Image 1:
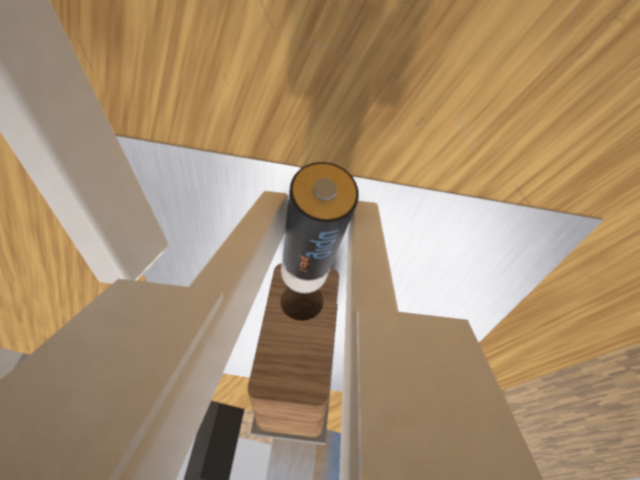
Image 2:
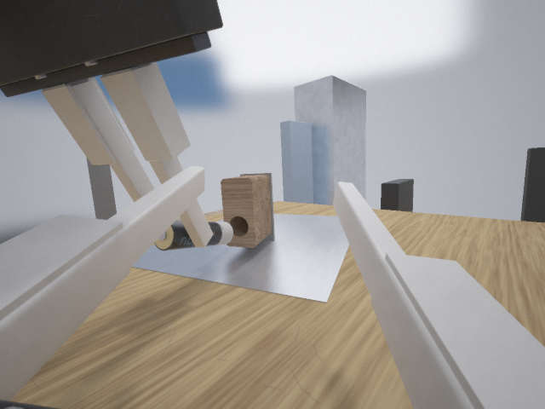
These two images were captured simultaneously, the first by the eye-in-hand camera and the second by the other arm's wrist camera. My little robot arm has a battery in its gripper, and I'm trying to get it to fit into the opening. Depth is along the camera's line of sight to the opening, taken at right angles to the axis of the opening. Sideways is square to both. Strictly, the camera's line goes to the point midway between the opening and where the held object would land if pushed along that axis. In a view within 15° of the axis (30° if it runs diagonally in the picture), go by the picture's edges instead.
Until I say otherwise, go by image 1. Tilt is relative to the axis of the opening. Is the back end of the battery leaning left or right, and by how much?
Right, 5°
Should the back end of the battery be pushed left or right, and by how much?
Left, 5°
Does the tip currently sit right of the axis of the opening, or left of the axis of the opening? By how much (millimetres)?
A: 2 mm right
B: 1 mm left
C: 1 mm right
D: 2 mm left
C
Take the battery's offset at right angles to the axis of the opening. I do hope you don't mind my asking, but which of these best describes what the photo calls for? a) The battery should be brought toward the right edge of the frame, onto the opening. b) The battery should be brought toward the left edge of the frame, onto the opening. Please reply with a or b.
b
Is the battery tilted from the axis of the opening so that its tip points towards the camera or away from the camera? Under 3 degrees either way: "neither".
Away
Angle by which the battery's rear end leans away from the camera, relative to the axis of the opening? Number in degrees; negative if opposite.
-15
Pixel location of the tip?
(304, 270)
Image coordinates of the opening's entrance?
(302, 301)
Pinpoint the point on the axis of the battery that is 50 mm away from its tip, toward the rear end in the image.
(316, 220)
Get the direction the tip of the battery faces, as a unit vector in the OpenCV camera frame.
[-0.12, 0.41, 0.90]
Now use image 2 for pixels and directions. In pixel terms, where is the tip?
(224, 233)
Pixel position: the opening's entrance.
(238, 226)
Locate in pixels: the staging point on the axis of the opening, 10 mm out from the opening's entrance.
(234, 228)
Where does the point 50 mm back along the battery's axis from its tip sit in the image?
(184, 234)
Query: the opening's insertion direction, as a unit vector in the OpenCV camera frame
[0.33, -0.15, 0.93]
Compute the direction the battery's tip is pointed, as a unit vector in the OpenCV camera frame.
[0.44, 0.09, 0.90]
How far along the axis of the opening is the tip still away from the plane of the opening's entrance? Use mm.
29 mm
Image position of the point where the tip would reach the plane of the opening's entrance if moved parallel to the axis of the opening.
(237, 225)
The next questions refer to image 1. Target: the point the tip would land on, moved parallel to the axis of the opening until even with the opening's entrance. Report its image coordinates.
(303, 302)
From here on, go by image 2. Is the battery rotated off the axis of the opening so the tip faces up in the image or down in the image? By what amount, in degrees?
Down, 16 degrees
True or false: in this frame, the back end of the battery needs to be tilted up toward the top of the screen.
False
